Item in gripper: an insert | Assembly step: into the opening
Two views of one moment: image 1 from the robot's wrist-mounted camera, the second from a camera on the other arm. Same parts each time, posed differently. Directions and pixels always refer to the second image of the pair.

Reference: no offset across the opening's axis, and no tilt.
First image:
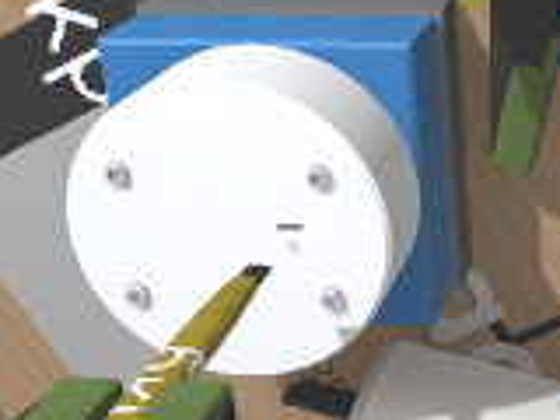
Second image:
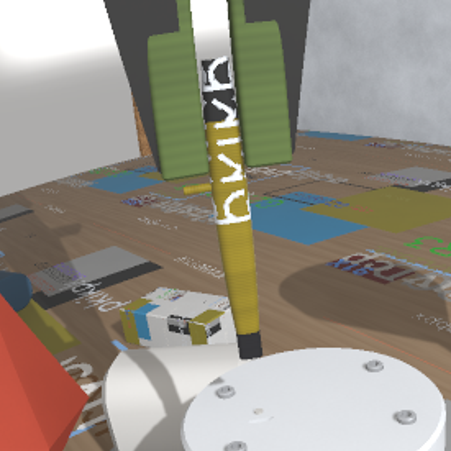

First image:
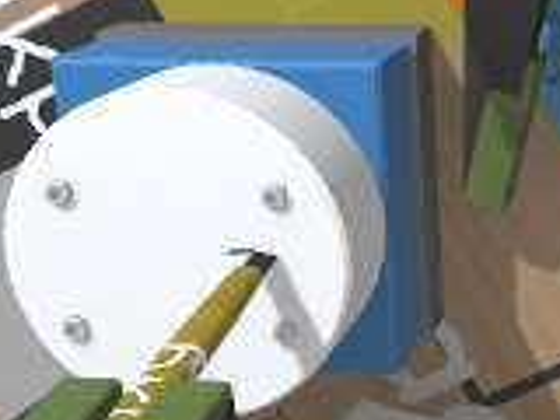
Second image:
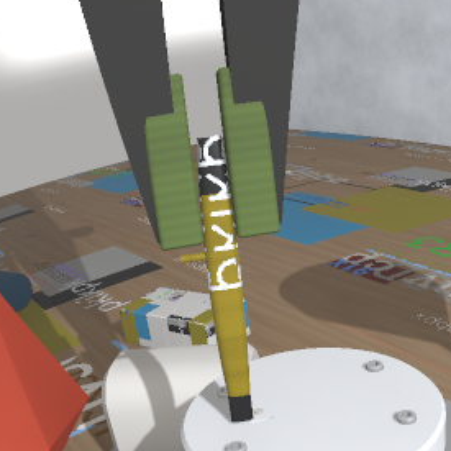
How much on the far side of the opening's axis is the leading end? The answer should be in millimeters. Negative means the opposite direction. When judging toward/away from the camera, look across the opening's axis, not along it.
0
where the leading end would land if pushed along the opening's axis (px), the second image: [243, 423]

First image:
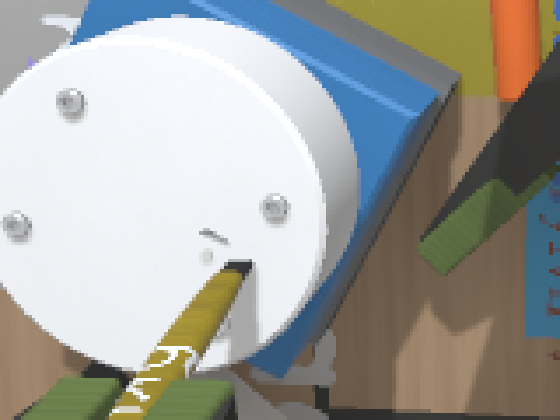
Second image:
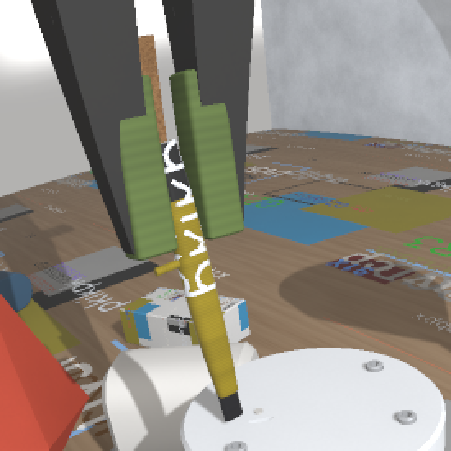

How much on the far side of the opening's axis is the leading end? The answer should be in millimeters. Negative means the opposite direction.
1
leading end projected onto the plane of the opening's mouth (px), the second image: [235, 421]

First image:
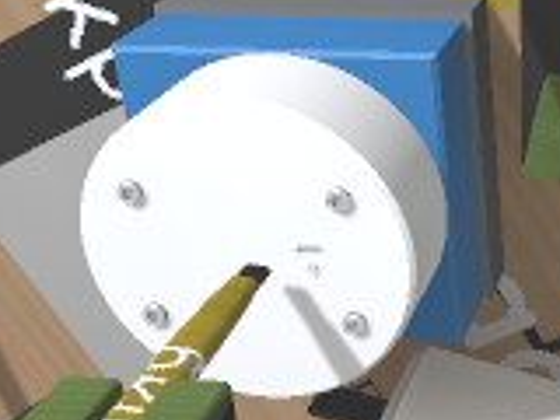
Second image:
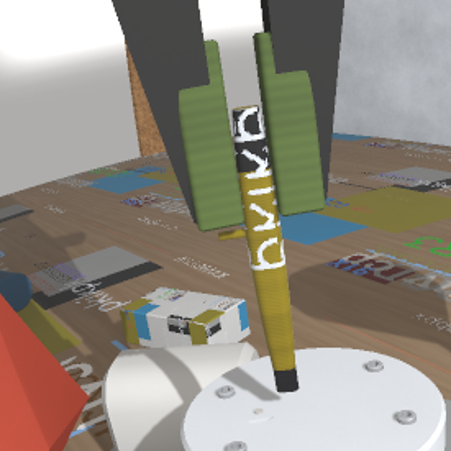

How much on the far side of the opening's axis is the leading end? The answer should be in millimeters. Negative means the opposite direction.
1
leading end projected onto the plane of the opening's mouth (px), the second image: [290, 414]

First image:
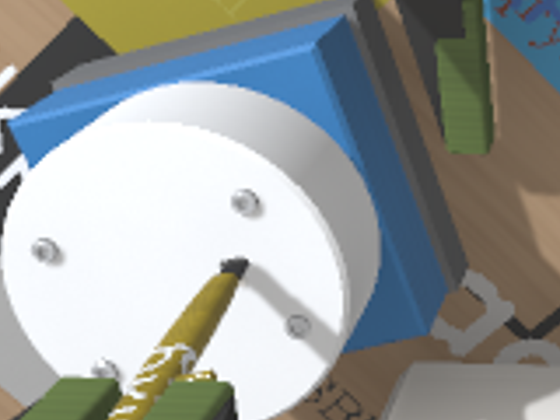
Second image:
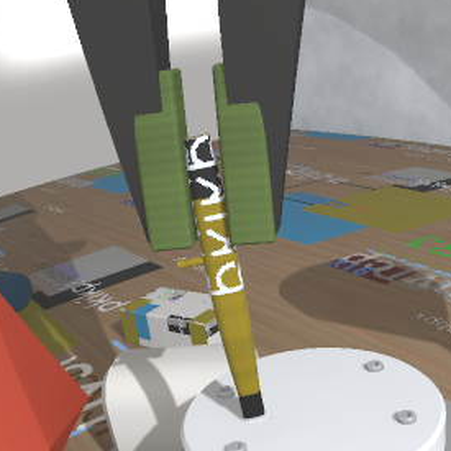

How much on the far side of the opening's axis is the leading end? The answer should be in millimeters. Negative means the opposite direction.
0
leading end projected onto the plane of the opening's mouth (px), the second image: [255, 421]

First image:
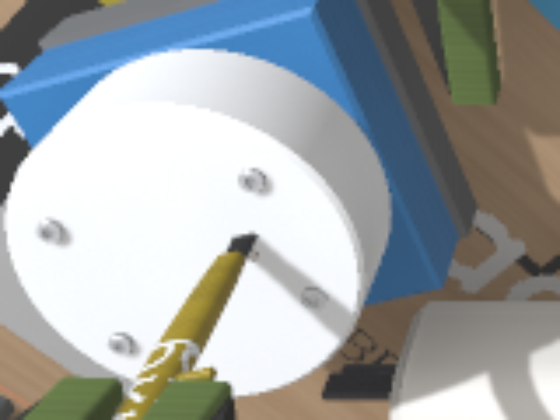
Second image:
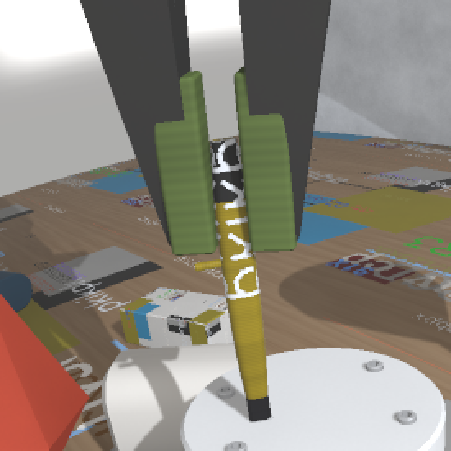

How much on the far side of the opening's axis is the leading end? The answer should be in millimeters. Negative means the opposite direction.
0
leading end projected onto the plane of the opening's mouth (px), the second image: [260, 420]
